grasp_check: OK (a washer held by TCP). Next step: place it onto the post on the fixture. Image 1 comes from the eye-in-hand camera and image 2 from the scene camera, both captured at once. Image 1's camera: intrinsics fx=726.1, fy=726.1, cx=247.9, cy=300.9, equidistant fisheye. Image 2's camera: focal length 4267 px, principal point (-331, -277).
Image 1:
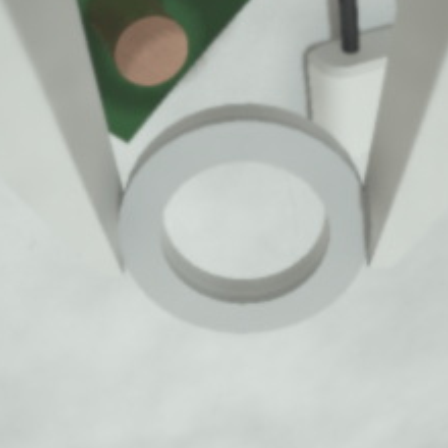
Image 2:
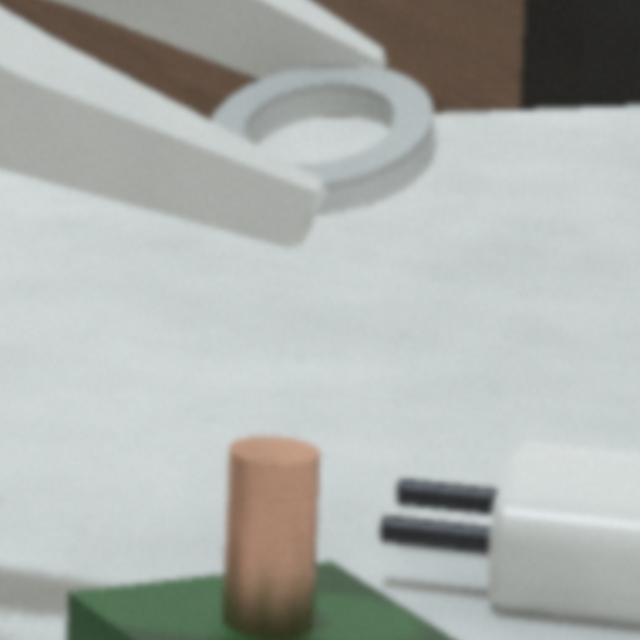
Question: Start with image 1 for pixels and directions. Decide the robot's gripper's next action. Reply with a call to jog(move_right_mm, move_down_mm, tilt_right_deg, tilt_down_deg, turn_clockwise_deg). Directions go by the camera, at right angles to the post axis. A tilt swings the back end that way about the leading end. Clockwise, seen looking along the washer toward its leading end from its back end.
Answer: jog(-0.1, -5.4, 20, 5, 0)
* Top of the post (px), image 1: (151, 51)
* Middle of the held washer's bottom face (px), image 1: (244, 214)
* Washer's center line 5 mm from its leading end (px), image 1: (244, 235)
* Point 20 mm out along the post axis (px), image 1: (186, 100)
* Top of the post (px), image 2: (274, 449)
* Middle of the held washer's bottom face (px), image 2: (324, 156)
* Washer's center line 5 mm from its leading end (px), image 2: (319, 125)
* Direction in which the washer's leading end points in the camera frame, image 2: [0.20, 0.89, 0.41]
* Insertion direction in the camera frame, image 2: [-0.02, 0.99, 0.14]
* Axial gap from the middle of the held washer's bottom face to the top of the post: 43.0 mm
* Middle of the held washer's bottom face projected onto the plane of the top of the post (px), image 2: (312, 455)
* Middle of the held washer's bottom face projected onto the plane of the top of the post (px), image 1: (154, 79)
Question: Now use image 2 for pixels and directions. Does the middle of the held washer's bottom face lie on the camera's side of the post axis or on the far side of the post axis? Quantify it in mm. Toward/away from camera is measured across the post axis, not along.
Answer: Camera's side, 1.3 mm
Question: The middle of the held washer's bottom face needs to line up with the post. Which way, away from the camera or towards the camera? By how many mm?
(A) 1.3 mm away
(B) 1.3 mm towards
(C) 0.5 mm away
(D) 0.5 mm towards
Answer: A
